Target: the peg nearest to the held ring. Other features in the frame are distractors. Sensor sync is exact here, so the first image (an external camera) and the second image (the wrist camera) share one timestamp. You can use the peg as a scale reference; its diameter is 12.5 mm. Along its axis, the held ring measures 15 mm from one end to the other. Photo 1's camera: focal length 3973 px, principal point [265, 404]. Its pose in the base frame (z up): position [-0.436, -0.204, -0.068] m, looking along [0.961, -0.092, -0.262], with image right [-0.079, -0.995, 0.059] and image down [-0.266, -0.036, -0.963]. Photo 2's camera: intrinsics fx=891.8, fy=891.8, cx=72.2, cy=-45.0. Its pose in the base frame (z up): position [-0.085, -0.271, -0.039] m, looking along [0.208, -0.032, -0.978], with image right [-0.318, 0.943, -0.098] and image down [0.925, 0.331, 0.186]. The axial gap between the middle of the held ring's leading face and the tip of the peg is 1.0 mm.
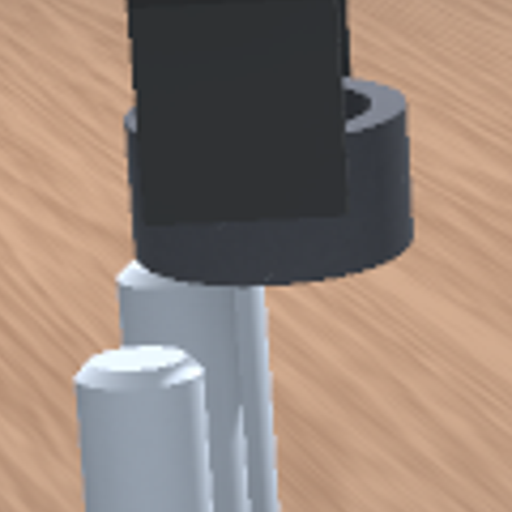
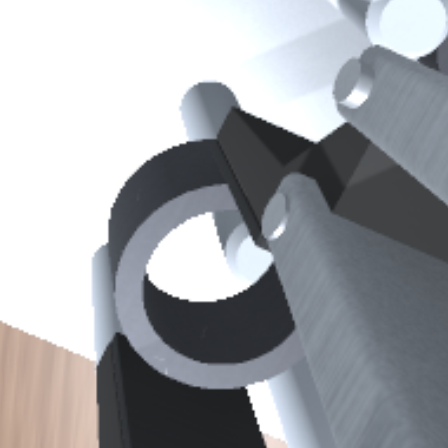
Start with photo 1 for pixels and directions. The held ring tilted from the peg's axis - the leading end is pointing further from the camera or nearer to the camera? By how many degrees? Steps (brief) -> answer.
If it were straight, the held ring would be seen about 78° from end-on
It's seen about 74° from end-on
Its rear end leans 78 - 74 = 4° nearer to the camera, so its leading end points further from the camera
Final answer: Further, 4°
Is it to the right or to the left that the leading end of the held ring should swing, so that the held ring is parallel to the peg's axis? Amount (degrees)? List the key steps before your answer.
Leading end at [274, 247]
10 mm back along its center line: [268, 156]
If it were straight, that would be at [267, 155]
The difference has a component of 0.0 px to the right
At about 9.46 px/mm, that's 0.0 / 9.46 = 0.0 mm
Its rear end leans asin(0.0 / 10) = 0° that way
Final answer: 0°
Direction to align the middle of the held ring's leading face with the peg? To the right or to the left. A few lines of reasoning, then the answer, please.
Leading end at [274, 247], peg at [173, 261]
Gap along the axis ≈ 1.0 mm
Pushed straight on, it lands at [274, 256]
Its miss has a component of 100.8 px to the right
Scale that way ≈ 9.38 px/mm
Offset = 100.8 / 9.38 = 10.7 mm
Final answer: Left
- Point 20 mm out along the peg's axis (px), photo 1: [160, 76]
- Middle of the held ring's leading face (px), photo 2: [206, 232]
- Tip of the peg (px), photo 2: [267, 257]
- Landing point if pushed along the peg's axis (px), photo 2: [205, 229]
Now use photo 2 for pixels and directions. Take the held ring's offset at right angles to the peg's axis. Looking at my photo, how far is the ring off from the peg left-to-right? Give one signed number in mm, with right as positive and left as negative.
-7.5 mm
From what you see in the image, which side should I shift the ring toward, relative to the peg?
The right
